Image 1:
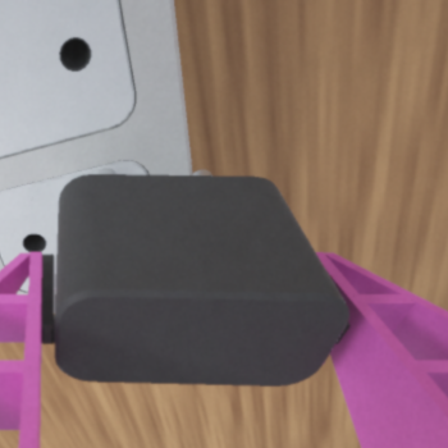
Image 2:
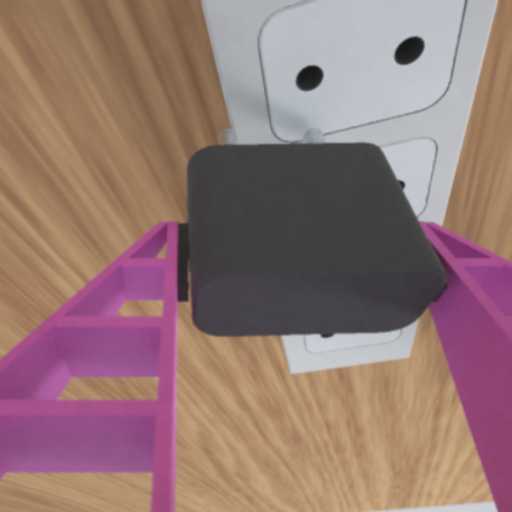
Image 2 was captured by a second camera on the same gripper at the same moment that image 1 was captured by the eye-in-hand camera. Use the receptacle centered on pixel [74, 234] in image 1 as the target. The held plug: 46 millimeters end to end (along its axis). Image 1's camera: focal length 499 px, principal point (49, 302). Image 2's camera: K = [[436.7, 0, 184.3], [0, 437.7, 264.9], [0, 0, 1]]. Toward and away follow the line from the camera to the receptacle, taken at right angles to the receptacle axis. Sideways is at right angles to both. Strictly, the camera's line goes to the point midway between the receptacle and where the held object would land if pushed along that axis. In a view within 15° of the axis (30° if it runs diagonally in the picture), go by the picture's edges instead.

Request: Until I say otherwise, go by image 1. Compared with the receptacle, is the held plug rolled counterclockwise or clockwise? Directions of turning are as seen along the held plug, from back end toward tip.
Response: Clockwise
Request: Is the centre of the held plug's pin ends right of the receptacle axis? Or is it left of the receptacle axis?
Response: Right
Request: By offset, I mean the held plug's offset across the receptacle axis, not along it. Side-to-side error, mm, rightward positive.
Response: 18.1 mm
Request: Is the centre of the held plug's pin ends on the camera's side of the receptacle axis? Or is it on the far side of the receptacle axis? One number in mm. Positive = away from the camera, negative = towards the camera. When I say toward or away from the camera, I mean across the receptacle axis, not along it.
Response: -11.9
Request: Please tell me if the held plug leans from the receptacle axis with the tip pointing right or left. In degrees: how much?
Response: Right, 0.5°
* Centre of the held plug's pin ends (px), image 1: (153, 177)
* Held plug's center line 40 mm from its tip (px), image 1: (187, 315)
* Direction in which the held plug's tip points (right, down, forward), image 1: [0.03, -0.68, 0.73]
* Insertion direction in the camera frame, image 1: [0.02, -0.68, 0.74]
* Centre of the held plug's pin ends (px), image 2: (269, 135)
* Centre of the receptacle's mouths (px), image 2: (358, 65)
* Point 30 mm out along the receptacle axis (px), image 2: (410, 161)
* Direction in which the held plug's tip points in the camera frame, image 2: [-0.03, -0.78, 0.63]
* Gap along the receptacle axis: 1.4 mm
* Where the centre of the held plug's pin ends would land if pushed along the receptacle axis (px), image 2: (268, 131)
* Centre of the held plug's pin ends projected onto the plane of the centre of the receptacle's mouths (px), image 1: (152, 174)
